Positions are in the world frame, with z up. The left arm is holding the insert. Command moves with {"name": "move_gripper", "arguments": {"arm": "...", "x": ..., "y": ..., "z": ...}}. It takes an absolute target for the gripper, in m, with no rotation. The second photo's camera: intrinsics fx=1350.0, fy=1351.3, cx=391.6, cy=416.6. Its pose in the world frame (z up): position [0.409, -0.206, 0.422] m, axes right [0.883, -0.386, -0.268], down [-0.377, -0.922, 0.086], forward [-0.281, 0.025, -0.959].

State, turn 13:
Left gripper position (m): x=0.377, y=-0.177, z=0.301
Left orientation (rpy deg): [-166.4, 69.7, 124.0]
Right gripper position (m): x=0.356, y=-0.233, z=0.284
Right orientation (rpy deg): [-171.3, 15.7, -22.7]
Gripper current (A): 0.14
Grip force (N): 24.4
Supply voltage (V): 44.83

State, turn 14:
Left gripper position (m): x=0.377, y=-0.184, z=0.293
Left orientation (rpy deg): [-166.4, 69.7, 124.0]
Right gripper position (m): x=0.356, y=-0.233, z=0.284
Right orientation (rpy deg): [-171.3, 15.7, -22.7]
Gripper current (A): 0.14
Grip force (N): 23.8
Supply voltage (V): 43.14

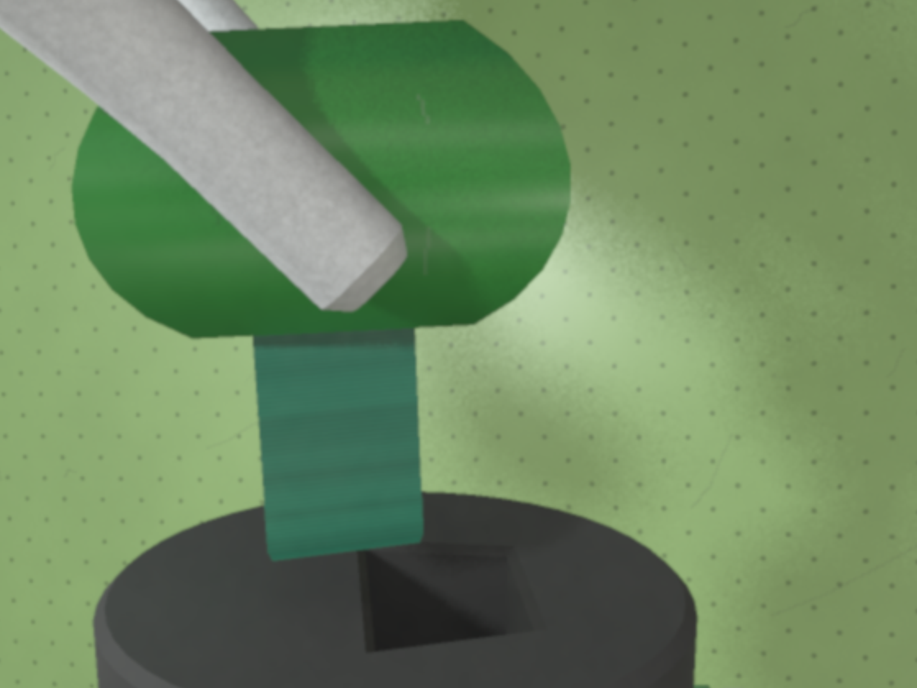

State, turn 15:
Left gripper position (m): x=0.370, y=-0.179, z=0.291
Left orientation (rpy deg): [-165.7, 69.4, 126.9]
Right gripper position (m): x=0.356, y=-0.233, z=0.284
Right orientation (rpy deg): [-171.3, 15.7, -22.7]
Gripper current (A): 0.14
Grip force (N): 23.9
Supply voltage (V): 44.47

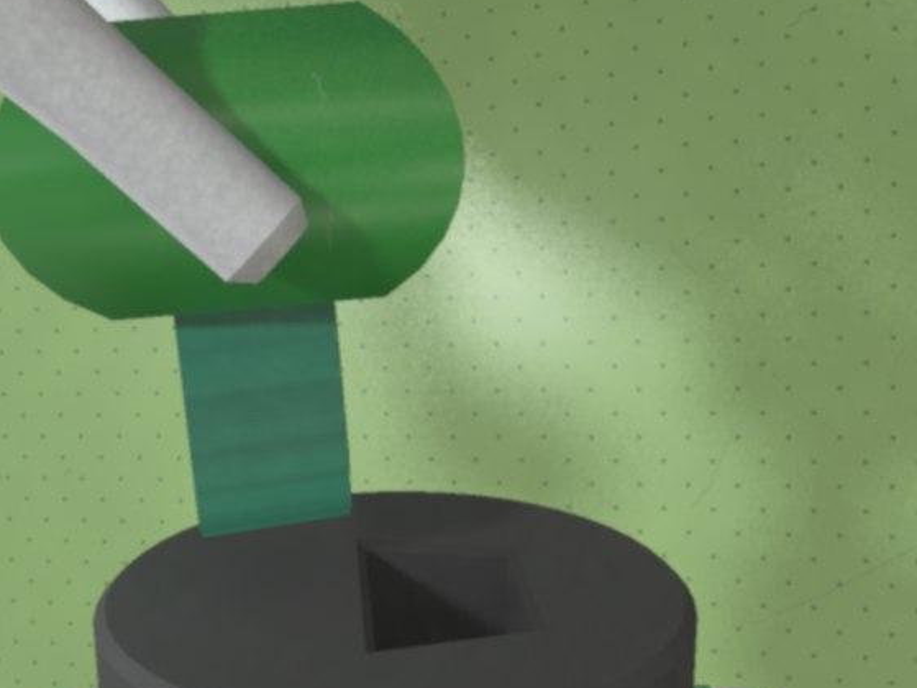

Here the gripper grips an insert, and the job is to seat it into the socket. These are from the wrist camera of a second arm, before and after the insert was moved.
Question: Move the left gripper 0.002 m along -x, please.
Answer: {"name": "move_gripper", "arguments": {"arm": "left", "x": 0.368, "y": -0.179, "z": 0.291}}

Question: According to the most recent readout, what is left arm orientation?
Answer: [-165.7, 69.4, 126.9]
